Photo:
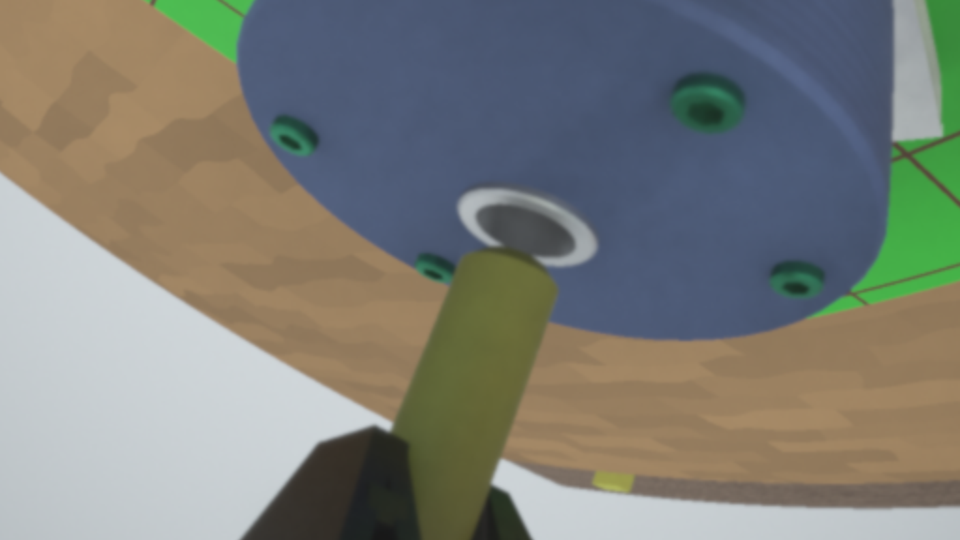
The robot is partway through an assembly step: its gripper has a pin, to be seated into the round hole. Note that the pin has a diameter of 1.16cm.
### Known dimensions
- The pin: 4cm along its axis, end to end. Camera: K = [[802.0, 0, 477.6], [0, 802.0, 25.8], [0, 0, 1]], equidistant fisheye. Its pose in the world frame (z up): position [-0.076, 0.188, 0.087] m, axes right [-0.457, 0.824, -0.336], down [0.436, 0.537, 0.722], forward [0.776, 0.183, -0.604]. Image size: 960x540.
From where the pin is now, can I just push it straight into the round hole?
Yes. It's lined up and straight, so slide it straight in.

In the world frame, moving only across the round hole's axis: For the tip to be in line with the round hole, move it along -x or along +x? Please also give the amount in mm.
+x, 0.1 mm

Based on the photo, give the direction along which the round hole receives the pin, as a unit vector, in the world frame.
[0.00, 0.00, -1.00]

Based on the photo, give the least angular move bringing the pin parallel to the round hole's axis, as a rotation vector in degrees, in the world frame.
[0, 0, 0]
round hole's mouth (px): (525, 232)
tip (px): (514, 262)
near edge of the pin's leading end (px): (518, 250)
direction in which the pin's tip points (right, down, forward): [0.33, -0.72, 0.60]
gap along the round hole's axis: 4.1 mm
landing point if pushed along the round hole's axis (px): (525, 231)
